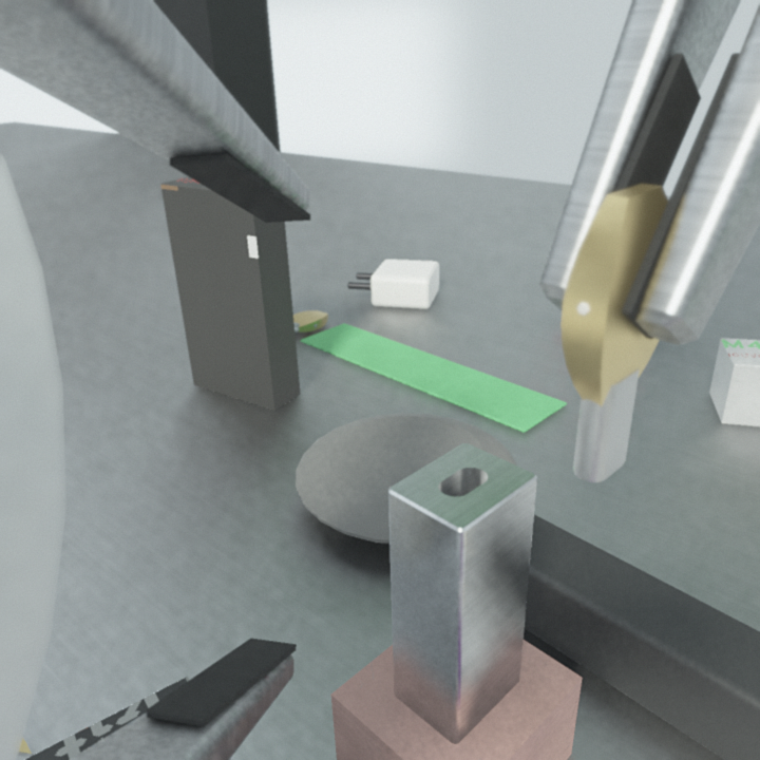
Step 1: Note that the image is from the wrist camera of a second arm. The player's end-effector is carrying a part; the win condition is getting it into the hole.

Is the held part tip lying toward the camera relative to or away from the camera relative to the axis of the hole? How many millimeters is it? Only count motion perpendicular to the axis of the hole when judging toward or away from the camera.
18.5 mm toward
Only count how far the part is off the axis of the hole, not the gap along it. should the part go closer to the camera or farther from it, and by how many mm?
farther from the camera, 18.5 mm
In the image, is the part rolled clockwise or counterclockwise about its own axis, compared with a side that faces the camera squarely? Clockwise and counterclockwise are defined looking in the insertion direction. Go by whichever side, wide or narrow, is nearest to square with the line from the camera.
Clockwise
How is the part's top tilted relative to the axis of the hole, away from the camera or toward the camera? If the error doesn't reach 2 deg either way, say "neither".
neither
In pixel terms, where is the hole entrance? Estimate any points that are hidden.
(463, 481)
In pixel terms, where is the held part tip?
(599, 466)
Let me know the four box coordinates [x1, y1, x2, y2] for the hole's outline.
[438, 467, 487, 496]
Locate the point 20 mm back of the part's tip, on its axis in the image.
(617, 328)
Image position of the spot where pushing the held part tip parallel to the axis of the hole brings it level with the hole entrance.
(585, 567)
